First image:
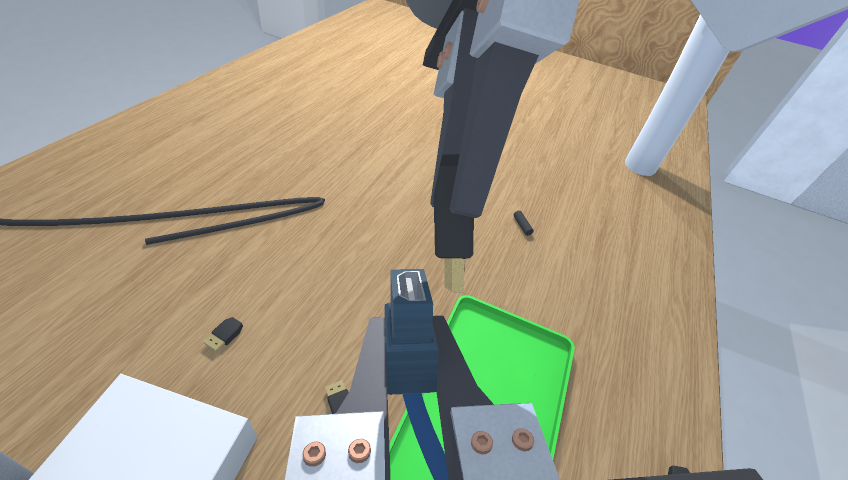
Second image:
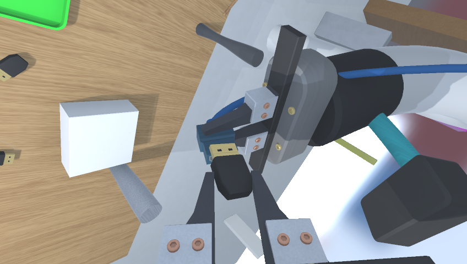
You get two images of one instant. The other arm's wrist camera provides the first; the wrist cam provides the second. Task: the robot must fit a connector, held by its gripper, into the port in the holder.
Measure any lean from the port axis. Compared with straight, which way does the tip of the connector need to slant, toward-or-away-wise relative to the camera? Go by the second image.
Away from the camera
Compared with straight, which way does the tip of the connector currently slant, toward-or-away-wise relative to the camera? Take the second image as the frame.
Toward the camera
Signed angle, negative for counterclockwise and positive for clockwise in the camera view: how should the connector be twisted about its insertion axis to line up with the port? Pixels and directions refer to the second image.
-12°
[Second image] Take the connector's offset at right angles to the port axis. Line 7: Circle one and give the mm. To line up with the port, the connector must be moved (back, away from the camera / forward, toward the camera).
Back, away from the camera, 11 mm
